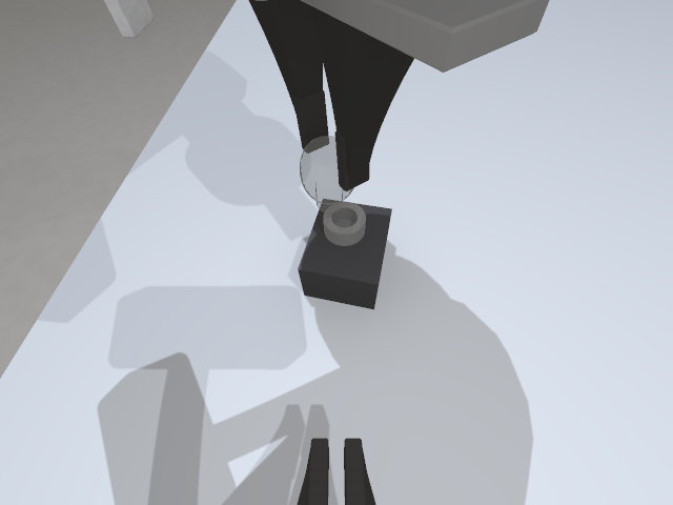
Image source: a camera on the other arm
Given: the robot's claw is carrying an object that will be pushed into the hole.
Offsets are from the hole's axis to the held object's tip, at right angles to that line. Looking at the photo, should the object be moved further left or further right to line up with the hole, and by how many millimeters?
Further right, 7 mm
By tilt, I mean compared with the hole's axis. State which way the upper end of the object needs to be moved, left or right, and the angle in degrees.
Left, 2 degrees
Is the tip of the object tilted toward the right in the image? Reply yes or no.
no
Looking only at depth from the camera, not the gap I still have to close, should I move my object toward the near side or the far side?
Toward the near side.
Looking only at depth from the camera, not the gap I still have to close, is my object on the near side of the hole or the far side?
It's on the far side.
